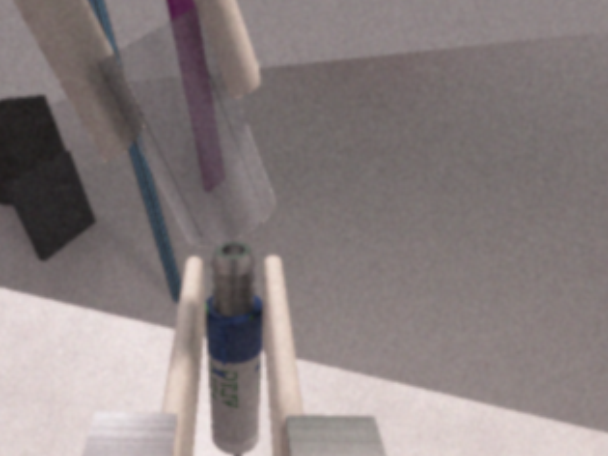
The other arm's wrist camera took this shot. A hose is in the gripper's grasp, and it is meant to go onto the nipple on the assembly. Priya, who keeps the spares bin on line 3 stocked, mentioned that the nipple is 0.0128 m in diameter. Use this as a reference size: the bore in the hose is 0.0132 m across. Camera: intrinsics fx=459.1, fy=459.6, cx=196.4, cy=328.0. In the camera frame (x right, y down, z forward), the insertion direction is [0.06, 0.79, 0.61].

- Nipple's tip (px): (233, 249)
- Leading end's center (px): (230, 220)
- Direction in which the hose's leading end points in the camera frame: [0.42, 0.75, 0.51]
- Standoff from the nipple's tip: 21.6 mm
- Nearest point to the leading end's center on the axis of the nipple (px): (232, 170)
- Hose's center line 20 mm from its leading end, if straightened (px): (229, 109)
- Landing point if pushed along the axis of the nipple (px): (232, 310)

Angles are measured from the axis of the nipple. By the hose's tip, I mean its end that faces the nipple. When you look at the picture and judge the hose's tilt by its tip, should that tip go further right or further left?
The tip should go further left.

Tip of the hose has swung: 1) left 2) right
2

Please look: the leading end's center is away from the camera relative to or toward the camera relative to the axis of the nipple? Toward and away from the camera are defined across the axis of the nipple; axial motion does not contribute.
Toward

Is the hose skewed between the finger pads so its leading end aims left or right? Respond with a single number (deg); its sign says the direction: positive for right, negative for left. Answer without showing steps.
0
